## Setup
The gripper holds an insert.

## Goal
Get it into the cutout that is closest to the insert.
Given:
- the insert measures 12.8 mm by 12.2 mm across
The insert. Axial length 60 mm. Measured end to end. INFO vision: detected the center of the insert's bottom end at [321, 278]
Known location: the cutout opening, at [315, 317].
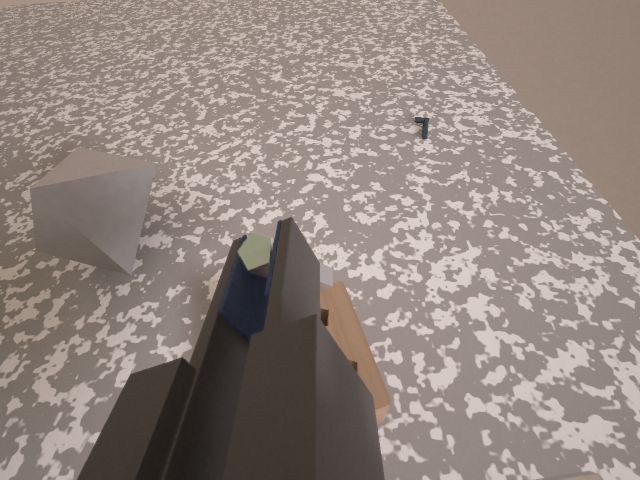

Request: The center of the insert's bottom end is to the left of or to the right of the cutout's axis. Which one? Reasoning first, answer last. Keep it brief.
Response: Tip at [321, 278], cutout at [315, 317]
Gap along the axis ≈ 27.3 mm
Pushed straight in, it lands at [324, 308]
Its miss has a component of 9.5 px to the right
Scale that way ≈ 1.94 px/mm
Offset = 9.5 / 1.94 = 4.9 mm
Answer: right
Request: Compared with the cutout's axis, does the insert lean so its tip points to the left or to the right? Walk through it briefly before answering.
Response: Tip at [321, 278]
50 mm back along its center line: [270, 257]
If it were straight, that would be at [314, 195]
The difference has a component of 49.1 px to the left
At about 2.99 px/mm, that's 49.1 / 2.99 = 16.4 mm
Its tail end leans asin(16.4 / 50) = 19° that way, so its tip points to the right
Answer: right
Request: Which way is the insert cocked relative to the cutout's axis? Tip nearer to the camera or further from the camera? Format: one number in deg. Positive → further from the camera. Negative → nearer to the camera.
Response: 24
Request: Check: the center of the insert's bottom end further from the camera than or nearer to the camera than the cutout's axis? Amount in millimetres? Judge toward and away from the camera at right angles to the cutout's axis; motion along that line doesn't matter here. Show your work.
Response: Tip at [321, 278], cutout at [315, 317]
Gap along the axis ≈ 27.3 mm
Pushed straight in, it lands at [324, 308]
Its miss has a component of 8.1 px further from the camera
Scale that way ≈ 1.74 px/mm
Offset = 8.1 / 1.74 = 4.7 mm
Answer: further, 4.7 mm
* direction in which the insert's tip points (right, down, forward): [0.34, 0.24, 0.91]
